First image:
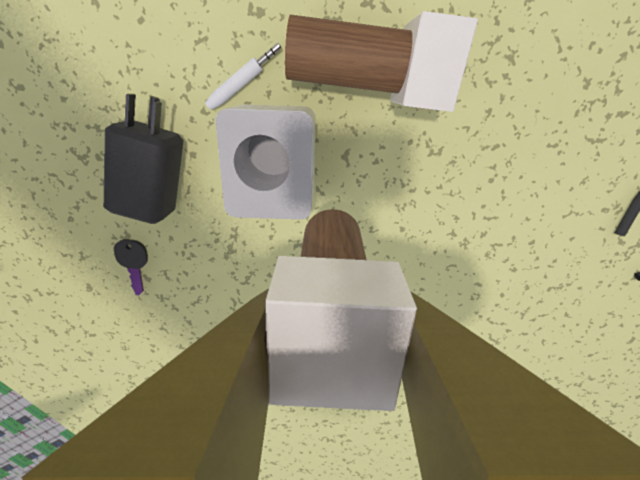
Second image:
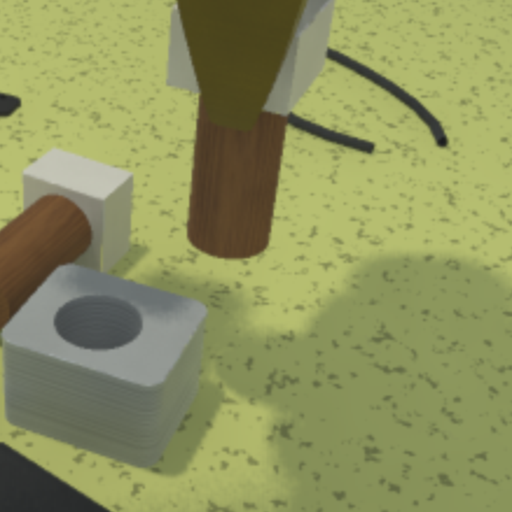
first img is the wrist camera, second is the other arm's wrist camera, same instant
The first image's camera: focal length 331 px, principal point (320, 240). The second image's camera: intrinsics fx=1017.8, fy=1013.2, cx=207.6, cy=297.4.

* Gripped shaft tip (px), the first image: (332, 235)
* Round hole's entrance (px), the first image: (261, 163)
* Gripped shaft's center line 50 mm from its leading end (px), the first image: (334, 300)
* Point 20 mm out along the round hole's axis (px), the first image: (253, 174)
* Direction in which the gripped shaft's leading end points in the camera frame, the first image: [0.02, -0.43, 0.90]
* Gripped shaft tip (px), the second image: (228, 235)
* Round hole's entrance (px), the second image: (98, 321)
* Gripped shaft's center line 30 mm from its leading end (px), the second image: (238, 150)
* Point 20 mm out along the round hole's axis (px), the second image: (100, 268)
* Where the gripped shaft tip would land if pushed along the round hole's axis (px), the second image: (221, 286)
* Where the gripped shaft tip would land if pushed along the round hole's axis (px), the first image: (331, 219)

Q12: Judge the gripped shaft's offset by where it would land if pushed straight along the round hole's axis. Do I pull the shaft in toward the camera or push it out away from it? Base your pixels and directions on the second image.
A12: Pull it in toward the camera, 23.3 mm.

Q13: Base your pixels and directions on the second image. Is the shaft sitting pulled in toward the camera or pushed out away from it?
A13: Pushed out away from the camera, 23.3 mm.
